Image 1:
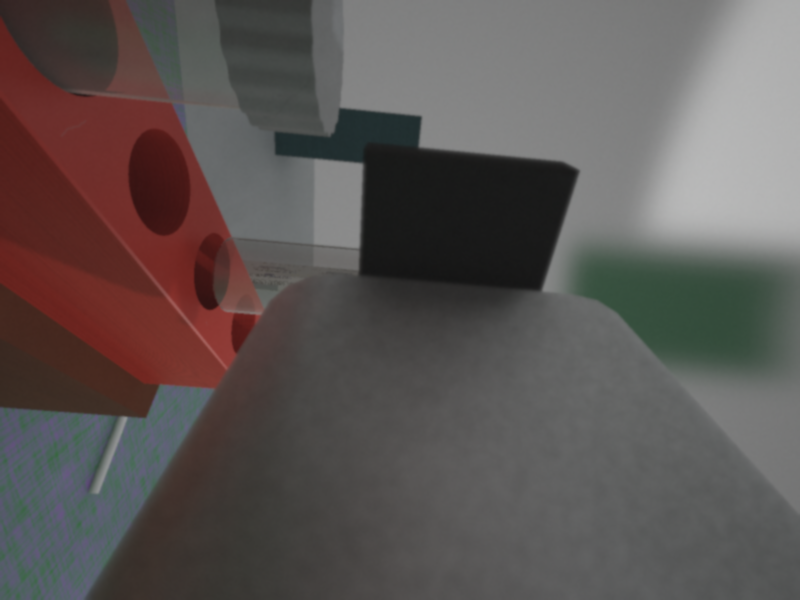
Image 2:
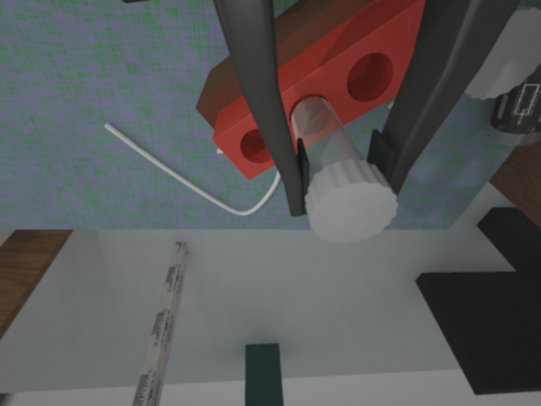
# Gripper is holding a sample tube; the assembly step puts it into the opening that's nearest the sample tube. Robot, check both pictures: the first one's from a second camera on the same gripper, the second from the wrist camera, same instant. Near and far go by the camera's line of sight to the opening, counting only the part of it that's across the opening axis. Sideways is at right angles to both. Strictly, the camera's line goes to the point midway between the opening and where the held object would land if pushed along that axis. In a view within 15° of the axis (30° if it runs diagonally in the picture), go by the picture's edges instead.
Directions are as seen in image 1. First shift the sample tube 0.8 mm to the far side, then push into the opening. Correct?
Yes. It's already straight, so go ahead.
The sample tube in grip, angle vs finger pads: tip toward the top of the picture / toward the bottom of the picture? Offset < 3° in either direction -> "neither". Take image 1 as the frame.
neither
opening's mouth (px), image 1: (213, 271)
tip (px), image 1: (228, 274)
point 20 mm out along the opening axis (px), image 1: (275, 277)
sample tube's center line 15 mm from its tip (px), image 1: (274, 278)
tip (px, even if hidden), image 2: (312, 117)
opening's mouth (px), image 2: (310, 115)
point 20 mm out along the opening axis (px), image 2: (317, 131)
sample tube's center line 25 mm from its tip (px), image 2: (321, 139)
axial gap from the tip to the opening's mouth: 5.0 mm
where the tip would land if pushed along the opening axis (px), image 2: (310, 114)
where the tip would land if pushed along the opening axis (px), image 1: (212, 273)
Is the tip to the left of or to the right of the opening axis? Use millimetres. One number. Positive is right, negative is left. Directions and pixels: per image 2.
0.4
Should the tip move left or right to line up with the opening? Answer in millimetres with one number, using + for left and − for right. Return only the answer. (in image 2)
0.4
